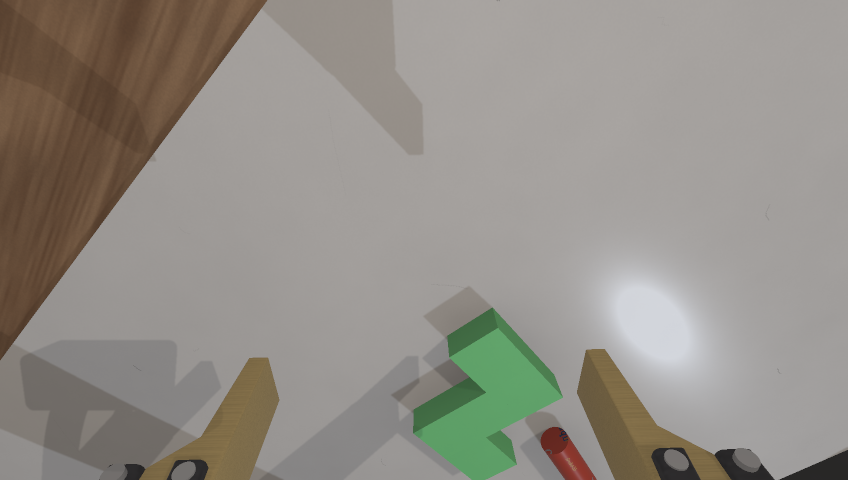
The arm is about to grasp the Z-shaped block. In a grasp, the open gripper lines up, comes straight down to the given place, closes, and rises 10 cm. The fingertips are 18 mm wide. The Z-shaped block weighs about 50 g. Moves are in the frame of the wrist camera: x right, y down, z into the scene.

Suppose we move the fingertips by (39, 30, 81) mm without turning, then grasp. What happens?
It's held firmly, and lifts cleanly.

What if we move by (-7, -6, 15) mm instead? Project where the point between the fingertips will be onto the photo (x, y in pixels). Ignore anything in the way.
(407, 344)

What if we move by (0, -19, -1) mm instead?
(427, 314)

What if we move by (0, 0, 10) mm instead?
(427, 366)

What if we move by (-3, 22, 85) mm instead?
(419, 363)

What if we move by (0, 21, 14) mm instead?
(428, 422)

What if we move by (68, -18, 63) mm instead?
(574, 290)

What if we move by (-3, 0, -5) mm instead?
(417, 381)

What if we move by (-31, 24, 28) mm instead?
(343, 415)
